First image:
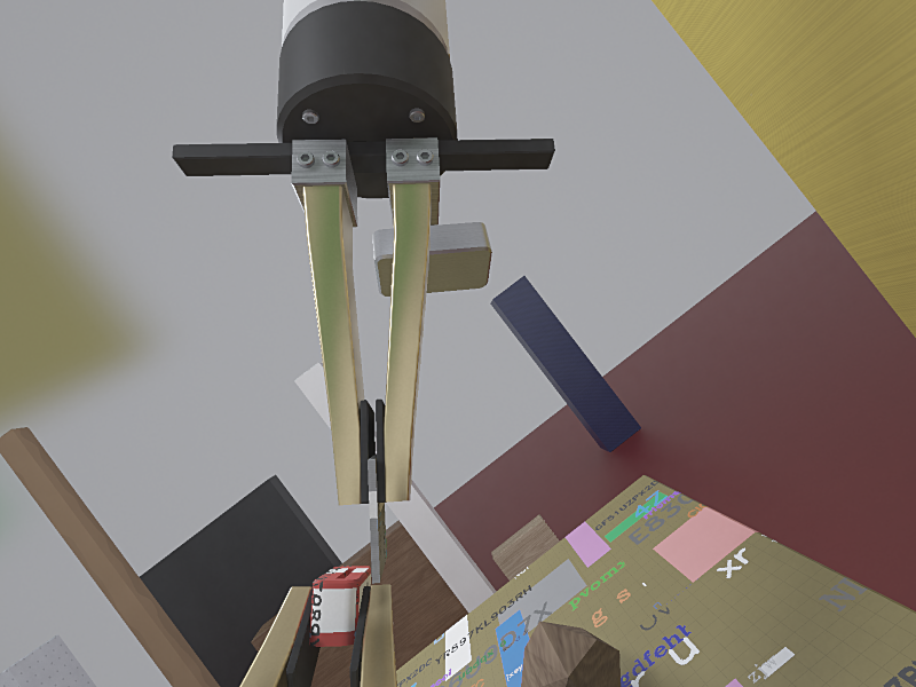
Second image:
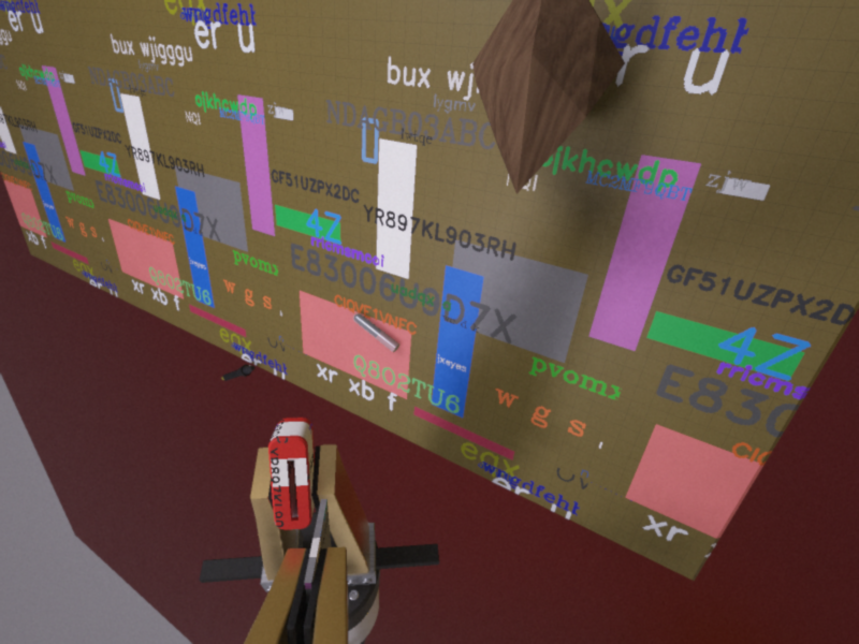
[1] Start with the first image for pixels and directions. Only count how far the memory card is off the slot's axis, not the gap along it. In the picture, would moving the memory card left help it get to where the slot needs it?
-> Yes

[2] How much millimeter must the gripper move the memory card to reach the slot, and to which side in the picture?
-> 9.8 mm to the left

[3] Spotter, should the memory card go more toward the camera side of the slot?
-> No

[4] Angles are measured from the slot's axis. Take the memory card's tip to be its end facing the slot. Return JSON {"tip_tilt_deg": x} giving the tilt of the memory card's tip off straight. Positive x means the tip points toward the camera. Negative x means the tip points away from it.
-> {"tip_tilt_deg": -9.4}

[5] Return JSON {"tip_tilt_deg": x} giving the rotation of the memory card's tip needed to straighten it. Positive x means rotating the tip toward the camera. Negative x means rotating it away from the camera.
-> {"tip_tilt_deg": 9.4}

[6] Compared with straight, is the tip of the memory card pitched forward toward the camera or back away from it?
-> The tip is pitched back away from the camera.

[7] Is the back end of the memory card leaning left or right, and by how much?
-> Left, 4.4°

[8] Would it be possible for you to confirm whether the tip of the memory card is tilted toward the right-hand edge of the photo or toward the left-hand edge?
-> It is tilted toward the right-hand edge.

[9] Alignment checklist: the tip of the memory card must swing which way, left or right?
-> left
